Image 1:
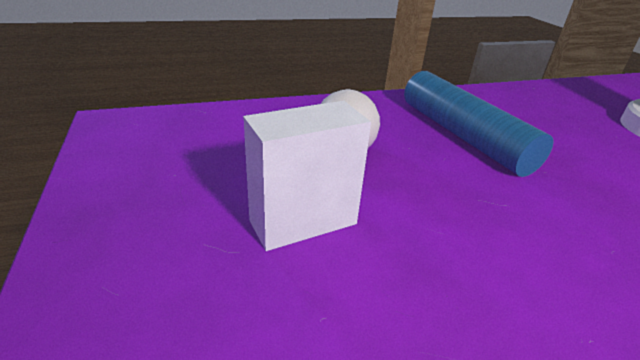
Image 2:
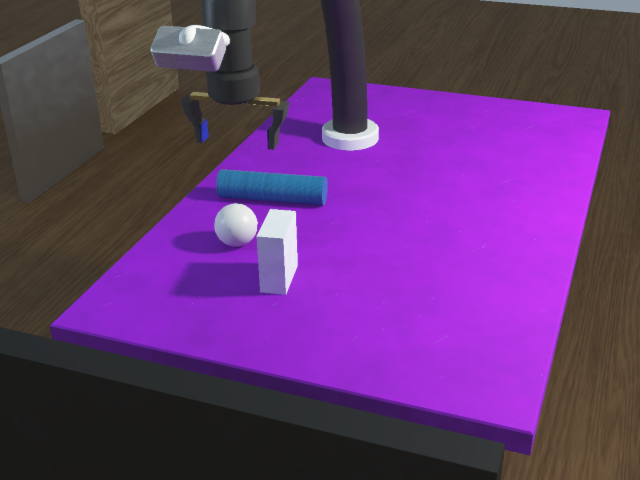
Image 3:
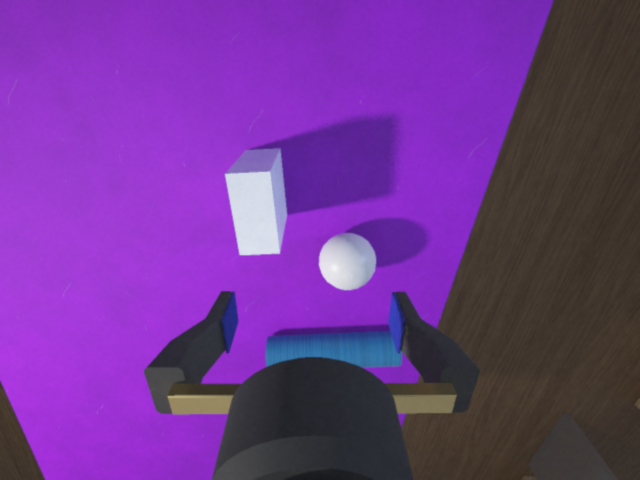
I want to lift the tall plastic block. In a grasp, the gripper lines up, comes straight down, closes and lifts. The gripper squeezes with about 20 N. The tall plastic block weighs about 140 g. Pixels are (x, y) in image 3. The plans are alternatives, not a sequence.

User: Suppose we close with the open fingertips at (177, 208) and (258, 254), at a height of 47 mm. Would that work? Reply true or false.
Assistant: false

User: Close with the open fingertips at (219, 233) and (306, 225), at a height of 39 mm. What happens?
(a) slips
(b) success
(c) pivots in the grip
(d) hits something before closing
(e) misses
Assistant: b

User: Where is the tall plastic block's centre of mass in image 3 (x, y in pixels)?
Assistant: (261, 198)

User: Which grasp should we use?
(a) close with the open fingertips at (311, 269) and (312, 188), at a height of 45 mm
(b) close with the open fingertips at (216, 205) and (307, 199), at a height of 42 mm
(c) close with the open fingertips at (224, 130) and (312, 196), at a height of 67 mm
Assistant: (b)

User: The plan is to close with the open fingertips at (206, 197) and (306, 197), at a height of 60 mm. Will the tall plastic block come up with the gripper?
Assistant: Yes

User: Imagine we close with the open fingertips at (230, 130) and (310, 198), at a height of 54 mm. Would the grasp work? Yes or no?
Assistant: No
